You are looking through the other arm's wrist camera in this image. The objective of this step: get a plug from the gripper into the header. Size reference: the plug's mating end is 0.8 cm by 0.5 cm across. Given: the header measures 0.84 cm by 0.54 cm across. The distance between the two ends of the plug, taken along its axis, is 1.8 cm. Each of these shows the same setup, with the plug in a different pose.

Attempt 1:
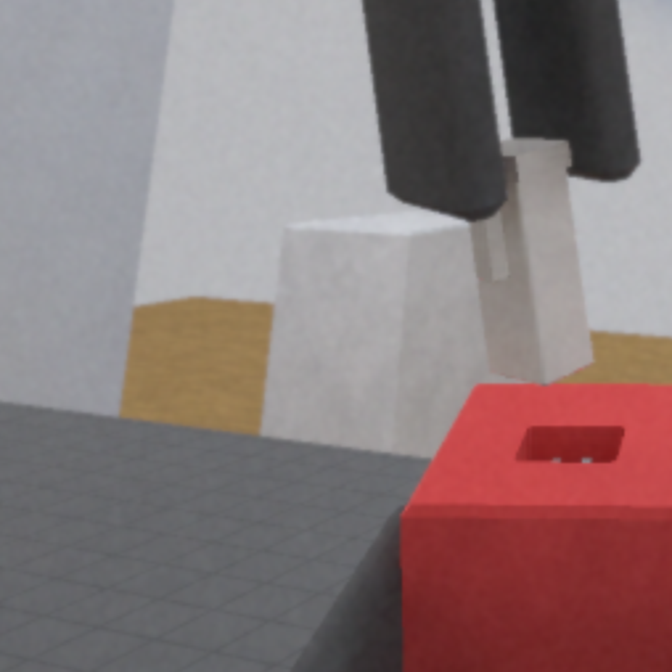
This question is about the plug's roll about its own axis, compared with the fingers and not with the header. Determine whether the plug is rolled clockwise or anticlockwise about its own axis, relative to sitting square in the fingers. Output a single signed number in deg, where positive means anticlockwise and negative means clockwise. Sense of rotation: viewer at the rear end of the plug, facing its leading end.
10.8

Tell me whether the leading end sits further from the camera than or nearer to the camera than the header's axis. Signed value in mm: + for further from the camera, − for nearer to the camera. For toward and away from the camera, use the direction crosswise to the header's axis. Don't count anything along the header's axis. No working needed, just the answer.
-1.4

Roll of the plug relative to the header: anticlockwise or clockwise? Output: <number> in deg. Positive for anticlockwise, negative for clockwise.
-41.1

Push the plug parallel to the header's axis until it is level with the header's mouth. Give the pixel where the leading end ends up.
(542, 456)

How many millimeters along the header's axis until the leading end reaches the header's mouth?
7.3 mm

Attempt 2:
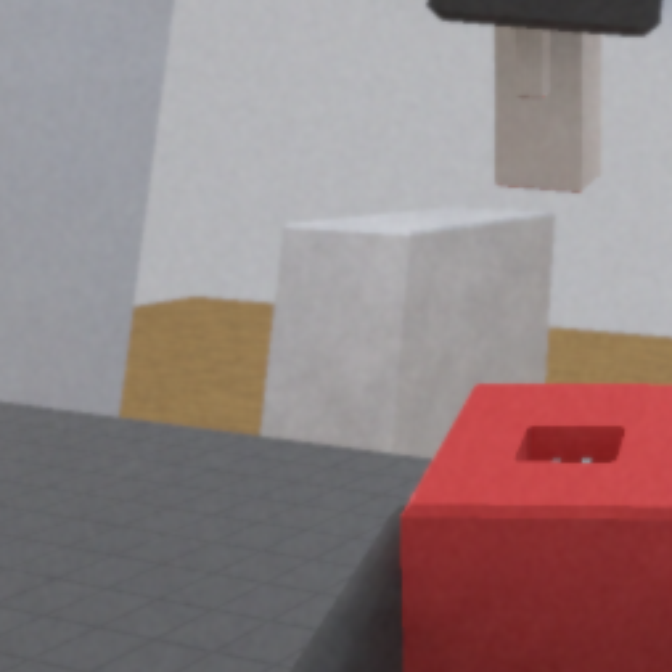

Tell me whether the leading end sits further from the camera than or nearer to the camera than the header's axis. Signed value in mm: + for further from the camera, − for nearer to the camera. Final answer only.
5.3

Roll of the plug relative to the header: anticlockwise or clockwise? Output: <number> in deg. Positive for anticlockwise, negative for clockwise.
-10.8

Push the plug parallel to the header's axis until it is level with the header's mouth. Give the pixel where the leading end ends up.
(551, 411)

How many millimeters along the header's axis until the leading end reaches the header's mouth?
20.5 mm

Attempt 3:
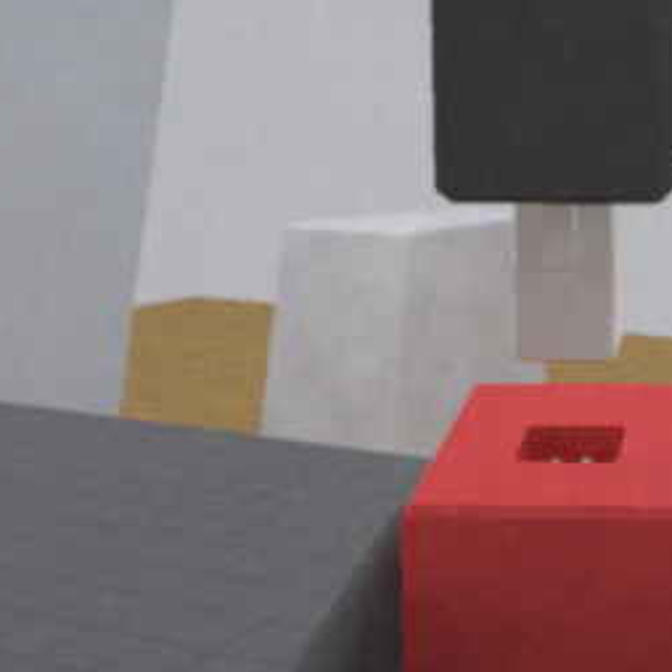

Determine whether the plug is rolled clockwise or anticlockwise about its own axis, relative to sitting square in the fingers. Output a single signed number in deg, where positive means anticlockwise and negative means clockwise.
0.0

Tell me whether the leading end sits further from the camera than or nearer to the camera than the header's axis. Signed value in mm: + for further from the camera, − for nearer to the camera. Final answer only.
0.0

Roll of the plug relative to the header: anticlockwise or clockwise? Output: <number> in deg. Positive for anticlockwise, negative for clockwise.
0.0

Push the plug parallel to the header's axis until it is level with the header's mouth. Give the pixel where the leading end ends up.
(571, 443)

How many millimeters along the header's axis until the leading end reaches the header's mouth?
8.1 mm

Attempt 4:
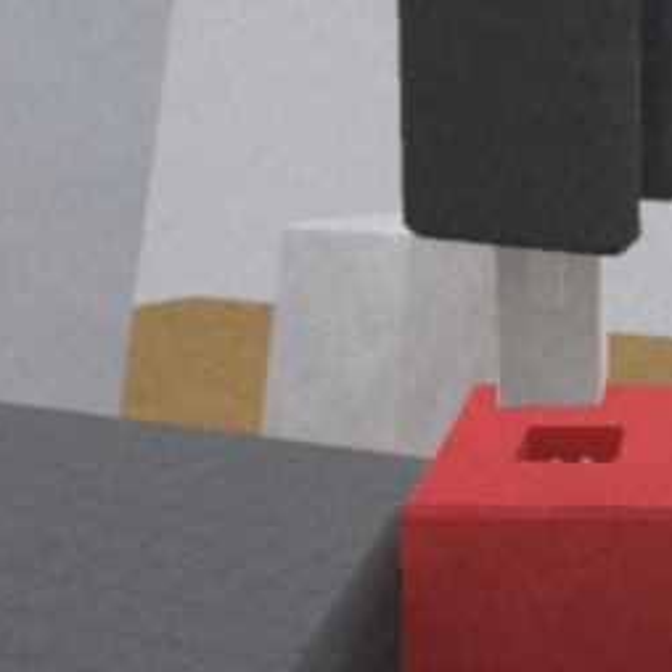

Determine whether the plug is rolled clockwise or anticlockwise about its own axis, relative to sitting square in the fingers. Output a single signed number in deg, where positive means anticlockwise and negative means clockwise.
16.8

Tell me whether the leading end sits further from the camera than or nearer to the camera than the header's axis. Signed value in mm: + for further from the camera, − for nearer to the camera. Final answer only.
-3.2

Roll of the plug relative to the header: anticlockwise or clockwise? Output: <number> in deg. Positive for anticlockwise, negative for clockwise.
3.9

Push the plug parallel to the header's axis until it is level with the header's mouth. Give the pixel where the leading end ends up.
(554, 467)

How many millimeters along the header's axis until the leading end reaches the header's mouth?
6.1 mm
